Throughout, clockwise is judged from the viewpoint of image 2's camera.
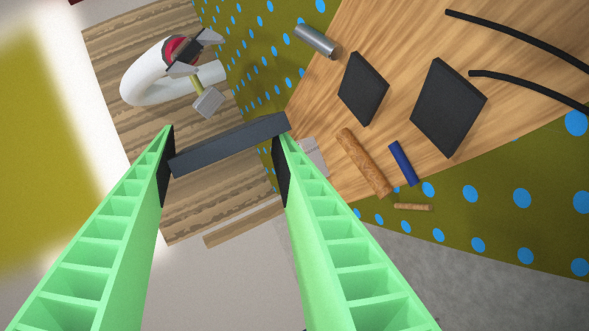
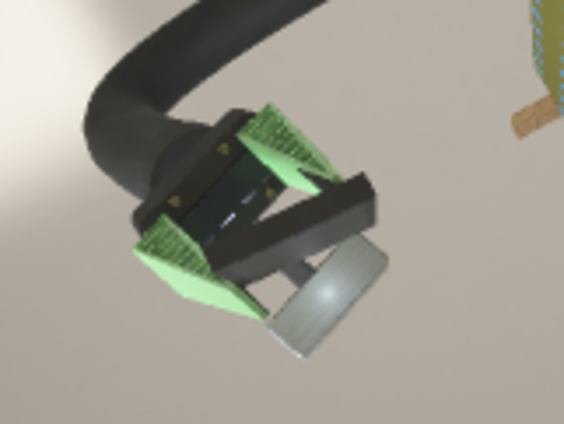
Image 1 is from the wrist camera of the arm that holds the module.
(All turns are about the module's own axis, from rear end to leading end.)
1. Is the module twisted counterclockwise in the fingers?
No
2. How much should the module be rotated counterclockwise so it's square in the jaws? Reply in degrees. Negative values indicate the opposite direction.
23
